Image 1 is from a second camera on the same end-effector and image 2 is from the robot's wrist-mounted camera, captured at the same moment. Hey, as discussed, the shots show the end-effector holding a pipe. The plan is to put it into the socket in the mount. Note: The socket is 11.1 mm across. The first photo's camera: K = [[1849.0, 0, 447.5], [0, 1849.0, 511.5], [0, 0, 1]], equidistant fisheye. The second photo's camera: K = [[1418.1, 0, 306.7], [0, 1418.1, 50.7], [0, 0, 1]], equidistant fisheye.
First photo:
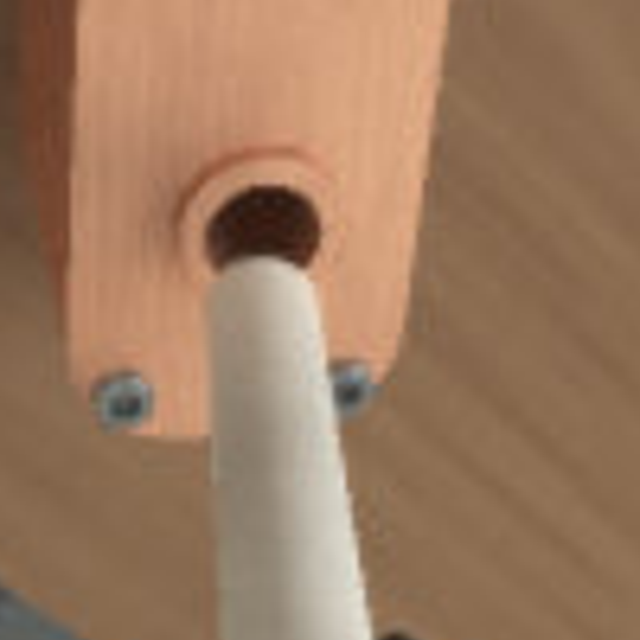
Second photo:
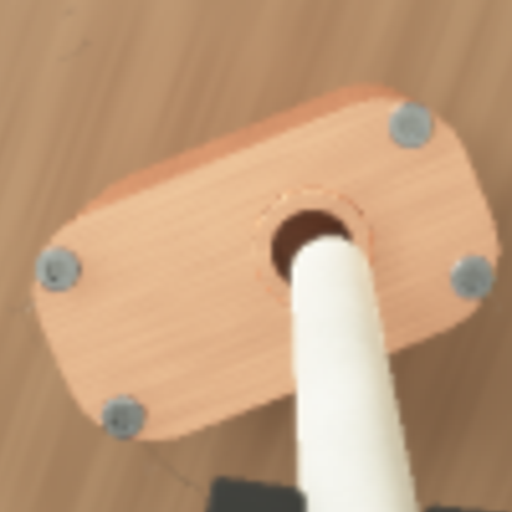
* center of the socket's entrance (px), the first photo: [263, 237]
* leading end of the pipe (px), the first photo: [260, 307]
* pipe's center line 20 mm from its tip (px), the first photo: [272, 427]
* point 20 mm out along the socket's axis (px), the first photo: [312, 353]
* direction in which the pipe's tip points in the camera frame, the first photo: [-0.14, -0.56, 0.82]
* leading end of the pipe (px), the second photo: [331, 275]
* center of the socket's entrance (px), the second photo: [312, 250]
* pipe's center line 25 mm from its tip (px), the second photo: [340, 351]
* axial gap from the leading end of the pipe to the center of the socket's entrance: 10.0 mm
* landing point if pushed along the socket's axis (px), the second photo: [329, 262]
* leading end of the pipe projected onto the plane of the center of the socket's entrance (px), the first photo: [238, 252]
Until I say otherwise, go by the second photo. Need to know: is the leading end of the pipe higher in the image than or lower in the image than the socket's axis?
lower
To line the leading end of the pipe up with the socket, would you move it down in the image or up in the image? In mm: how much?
1.5 mm up
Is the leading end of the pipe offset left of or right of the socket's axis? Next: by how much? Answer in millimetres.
2.2 mm right
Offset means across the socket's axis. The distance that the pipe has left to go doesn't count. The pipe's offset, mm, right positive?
2.2 mm
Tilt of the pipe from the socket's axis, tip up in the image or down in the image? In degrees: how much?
10° up
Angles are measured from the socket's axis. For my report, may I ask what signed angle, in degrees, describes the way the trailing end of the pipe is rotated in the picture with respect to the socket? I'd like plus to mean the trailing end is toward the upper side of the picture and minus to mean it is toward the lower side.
-10°
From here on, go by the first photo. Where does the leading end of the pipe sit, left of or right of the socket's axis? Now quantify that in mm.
2.7 mm left
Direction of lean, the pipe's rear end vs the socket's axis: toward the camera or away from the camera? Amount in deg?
6° toward
